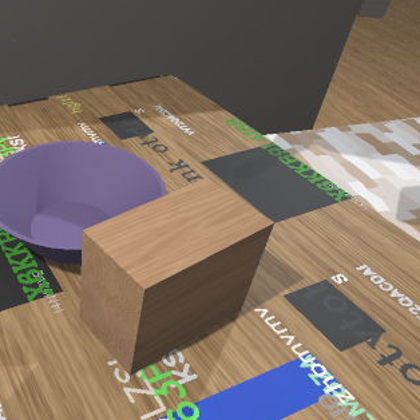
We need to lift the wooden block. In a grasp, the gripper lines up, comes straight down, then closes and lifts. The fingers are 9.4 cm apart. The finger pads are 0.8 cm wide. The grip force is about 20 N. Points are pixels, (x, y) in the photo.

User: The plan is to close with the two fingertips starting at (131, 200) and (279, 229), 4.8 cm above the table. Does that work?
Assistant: No
